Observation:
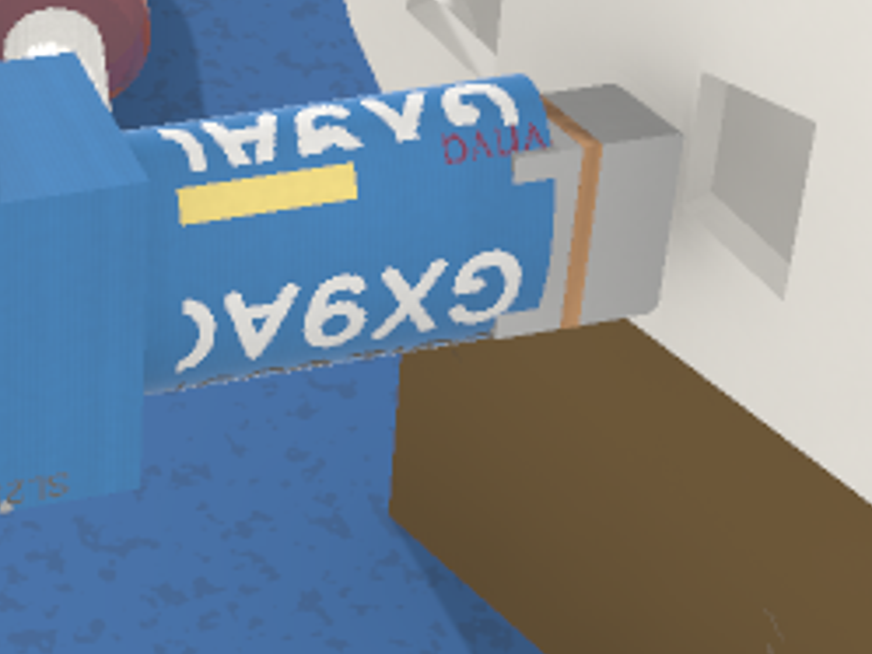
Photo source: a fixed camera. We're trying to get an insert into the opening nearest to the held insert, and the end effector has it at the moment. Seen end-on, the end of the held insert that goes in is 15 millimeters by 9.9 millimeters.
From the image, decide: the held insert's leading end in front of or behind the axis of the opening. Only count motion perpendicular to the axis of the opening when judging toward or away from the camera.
behind
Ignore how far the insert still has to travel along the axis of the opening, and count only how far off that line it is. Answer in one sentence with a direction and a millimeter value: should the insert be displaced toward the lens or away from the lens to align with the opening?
It should be displaced 8.2 mm toward the lens.
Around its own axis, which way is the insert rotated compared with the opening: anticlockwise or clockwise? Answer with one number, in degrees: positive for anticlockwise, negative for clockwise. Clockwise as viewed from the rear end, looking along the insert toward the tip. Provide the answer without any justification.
4.1
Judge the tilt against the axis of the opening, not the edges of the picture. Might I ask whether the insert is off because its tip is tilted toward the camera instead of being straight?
Yes
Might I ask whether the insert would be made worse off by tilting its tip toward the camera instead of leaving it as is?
Yes
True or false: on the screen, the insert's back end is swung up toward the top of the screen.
True
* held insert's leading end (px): [641, 186]
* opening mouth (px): [744, 176]
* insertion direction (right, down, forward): [0.82, -0.37, 0.43]
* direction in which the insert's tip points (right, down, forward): [0.96, -0.15, 0.23]
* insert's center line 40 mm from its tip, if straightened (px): [185, 410]
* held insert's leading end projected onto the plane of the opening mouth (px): [662, 176]
